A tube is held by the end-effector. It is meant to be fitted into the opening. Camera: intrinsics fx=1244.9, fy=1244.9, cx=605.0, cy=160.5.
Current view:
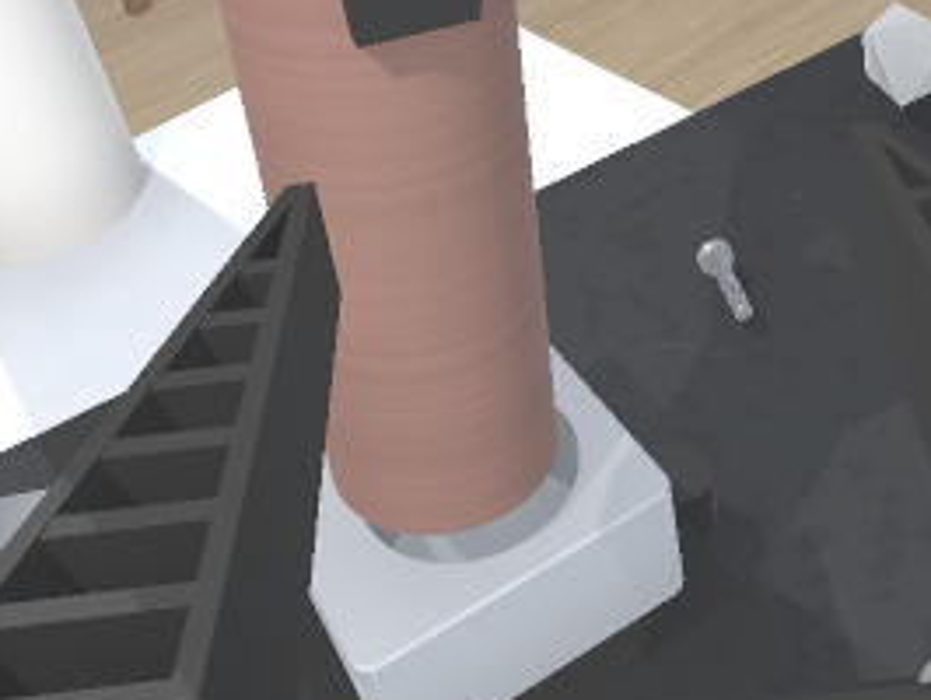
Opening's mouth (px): (468, 467)
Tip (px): (445, 445)
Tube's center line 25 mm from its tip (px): (425, 328)
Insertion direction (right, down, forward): [0.12, 0.80, 0.59]
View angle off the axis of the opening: 41.8°
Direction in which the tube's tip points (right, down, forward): [0.05, 0.84, 0.54]
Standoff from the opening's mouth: 13.1 mm
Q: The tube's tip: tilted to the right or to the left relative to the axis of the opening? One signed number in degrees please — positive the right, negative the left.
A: -5.2
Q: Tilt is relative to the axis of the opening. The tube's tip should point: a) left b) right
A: b
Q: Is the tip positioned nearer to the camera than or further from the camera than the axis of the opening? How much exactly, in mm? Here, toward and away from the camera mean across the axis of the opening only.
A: 5.5 mm nearer
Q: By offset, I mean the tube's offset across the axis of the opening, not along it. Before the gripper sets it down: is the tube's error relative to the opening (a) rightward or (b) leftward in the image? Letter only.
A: b
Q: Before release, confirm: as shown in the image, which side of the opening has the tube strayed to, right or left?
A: Left
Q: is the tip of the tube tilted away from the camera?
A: no
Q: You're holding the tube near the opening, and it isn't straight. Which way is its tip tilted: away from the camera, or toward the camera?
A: toward
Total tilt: 5.6°
